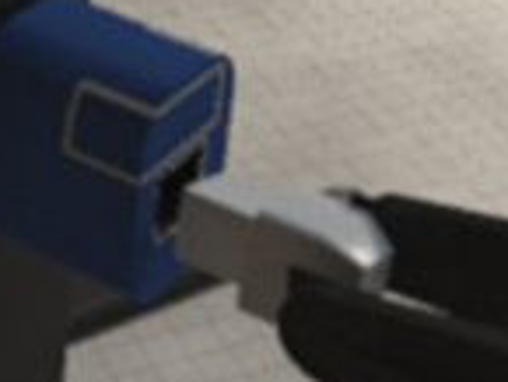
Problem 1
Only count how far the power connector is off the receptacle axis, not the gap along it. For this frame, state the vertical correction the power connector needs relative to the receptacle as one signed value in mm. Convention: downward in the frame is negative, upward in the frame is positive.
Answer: +1.9 mm

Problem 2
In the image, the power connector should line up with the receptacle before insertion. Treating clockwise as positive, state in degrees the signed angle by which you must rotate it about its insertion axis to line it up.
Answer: -15°
